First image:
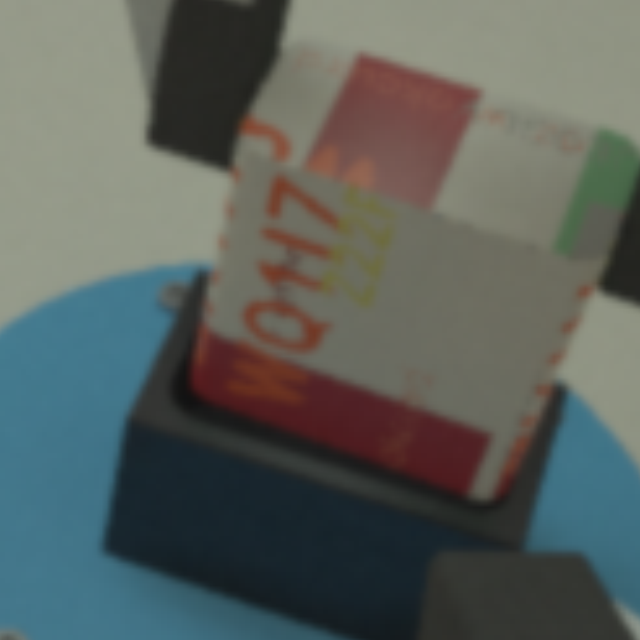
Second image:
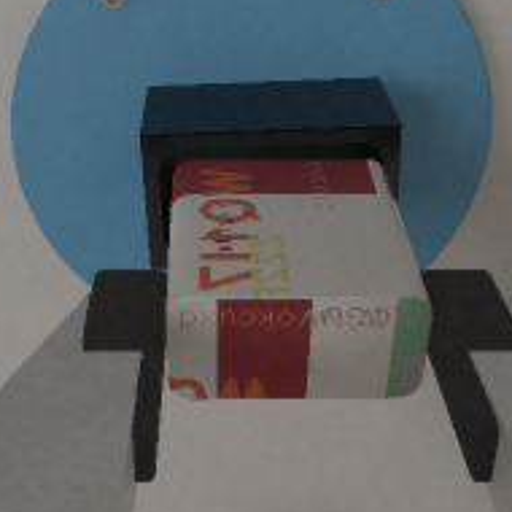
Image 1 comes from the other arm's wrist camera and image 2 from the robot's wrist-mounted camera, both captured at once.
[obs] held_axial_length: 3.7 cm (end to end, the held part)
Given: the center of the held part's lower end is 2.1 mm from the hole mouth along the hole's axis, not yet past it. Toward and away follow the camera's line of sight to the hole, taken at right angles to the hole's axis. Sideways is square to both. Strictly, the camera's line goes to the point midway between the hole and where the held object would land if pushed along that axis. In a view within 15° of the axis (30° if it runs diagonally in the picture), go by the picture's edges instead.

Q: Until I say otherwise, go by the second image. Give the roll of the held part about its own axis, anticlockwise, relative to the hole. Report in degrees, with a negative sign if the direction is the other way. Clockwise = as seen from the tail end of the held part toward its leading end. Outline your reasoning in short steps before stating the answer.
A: Across its leading end, its midline runs from (173, 207) to (382, 205)
Matched to the hole, that would run from (173, 210) to (382, 202)
So it's rolled about 2° clockwise
Final answer: -2
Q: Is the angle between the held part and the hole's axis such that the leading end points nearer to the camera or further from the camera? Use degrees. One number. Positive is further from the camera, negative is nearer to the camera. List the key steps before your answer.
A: If it were straight, the held part would be seen about 27° from end-on
It's seen about 32° from end-on
Its tail end leans 32 - 27 = 5° further from the camera, so its leading end points nearer to the camera
Final answer: -5
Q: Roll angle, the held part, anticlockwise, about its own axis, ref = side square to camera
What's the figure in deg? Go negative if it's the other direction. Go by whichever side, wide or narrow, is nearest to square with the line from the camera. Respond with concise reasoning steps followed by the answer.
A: Across its leading end, its midline runs from (173, 207) to (382, 205)
Square to the camera, that would run from (175, 220) to (382, 192)
So it's rolled about 9° clockwise
Final answer: -9
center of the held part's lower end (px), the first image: (364, 389)
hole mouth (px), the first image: (351, 399)
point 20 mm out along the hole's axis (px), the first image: (391, 267)
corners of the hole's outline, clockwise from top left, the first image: (213, 288), (541, 391), (503, 523), (157, 407)
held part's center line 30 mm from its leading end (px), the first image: (424, 196)
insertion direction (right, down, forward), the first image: [-0.03, 0.66, 0.75]
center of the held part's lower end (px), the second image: (278, 206)
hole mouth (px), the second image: (271, 201)
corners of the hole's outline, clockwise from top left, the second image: (157, 150), (385, 141), (379, 248), (165, 256)
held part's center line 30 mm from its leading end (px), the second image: (292, 317)
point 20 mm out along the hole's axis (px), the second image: (279, 260)
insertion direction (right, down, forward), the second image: [-0.01, -0.47, 0.89]
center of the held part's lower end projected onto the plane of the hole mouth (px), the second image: (277, 200)
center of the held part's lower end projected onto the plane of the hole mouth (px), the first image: (360, 402)
